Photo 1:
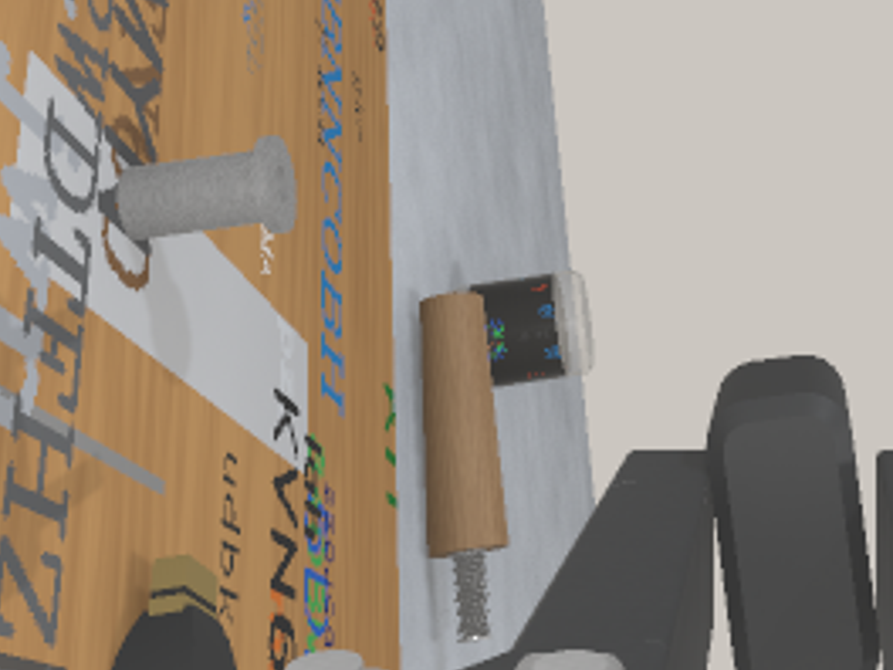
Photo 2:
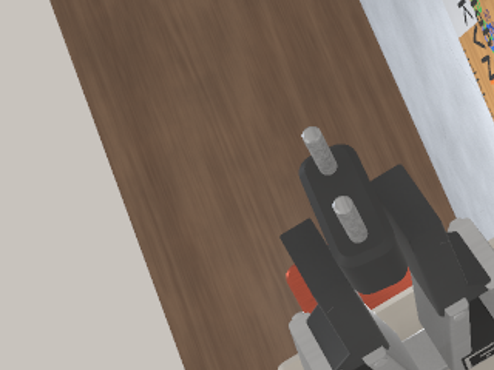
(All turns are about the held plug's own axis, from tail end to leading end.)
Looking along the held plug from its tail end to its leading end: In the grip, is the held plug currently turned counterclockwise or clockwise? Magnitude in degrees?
counterclockwise, 7.5 deg

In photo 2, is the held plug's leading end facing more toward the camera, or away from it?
toward

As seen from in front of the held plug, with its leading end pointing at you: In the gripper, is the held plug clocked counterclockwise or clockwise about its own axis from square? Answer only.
clockwise

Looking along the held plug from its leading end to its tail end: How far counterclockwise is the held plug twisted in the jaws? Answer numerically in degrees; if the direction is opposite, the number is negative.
-7.5
